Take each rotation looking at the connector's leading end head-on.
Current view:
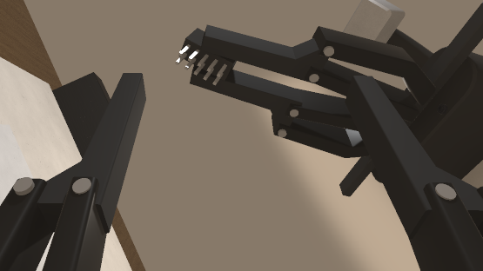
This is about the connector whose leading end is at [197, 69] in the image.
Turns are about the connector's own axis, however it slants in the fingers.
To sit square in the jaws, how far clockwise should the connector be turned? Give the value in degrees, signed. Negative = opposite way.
-4.5
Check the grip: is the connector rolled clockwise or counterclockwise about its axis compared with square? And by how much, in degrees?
Clockwise, 4.5 deg
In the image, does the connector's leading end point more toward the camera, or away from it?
Toward
